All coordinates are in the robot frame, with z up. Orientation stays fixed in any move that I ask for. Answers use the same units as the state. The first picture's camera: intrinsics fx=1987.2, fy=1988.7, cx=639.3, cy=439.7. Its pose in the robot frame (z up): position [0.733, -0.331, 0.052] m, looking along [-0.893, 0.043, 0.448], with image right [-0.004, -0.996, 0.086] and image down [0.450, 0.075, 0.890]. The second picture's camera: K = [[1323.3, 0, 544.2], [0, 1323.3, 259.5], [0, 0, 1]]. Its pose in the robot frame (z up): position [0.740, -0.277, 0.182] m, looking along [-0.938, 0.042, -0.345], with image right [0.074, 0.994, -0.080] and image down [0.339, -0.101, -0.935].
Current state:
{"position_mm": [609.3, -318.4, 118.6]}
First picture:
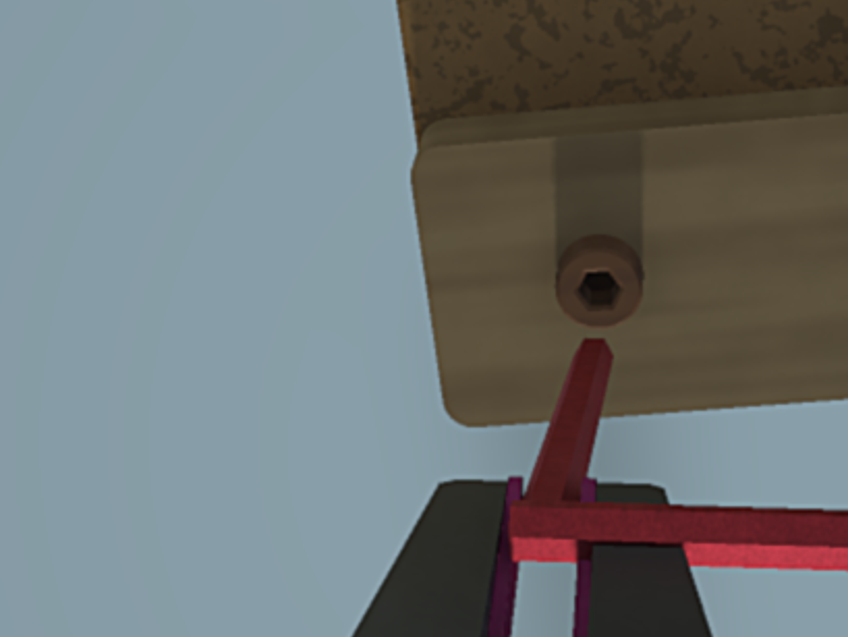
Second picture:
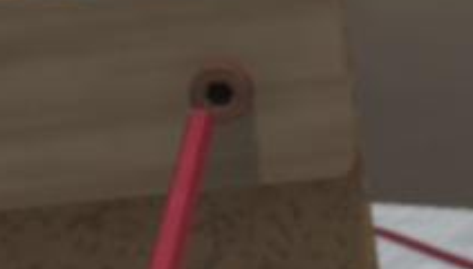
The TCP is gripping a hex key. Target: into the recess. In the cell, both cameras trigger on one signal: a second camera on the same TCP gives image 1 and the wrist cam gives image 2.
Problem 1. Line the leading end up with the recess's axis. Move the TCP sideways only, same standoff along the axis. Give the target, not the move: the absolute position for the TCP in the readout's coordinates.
[609.3, -318.5, 118.4]
